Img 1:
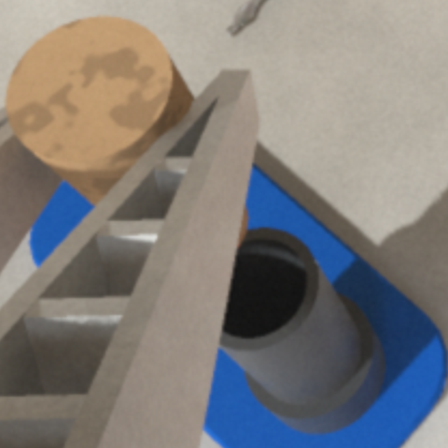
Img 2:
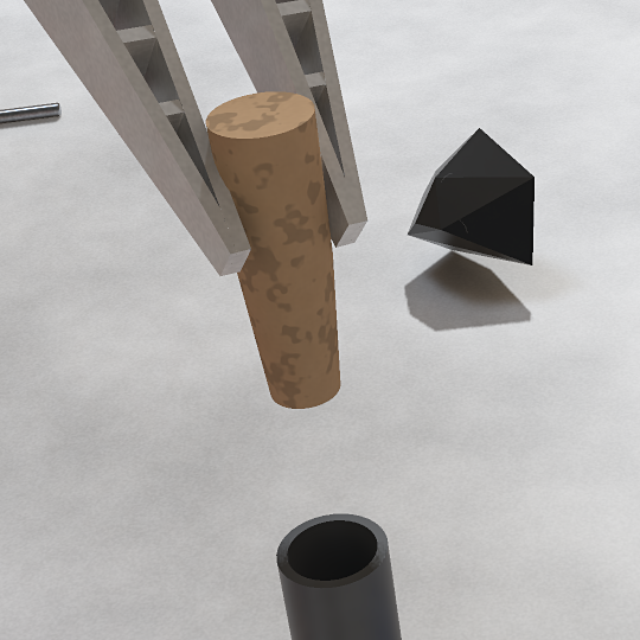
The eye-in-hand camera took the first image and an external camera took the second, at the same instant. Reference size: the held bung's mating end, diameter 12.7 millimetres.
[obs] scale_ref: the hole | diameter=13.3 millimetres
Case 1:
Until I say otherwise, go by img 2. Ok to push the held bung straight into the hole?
Yes. It's lined up and straight, so push it straight in.
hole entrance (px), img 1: (255, 287)
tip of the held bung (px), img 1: (204, 225)
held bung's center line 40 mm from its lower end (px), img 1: (93, 91)
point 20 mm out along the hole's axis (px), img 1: (221, 246)
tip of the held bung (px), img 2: (305, 388)
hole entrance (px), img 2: (332, 549)
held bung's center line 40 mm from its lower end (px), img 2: (261, 122)
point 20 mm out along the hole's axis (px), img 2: (314, 439)
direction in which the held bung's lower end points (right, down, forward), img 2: [0.09, 0.86, 0.51]
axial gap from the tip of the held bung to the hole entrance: 29 mm
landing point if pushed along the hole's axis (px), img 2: (332, 549)
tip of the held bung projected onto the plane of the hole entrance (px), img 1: (255, 287)
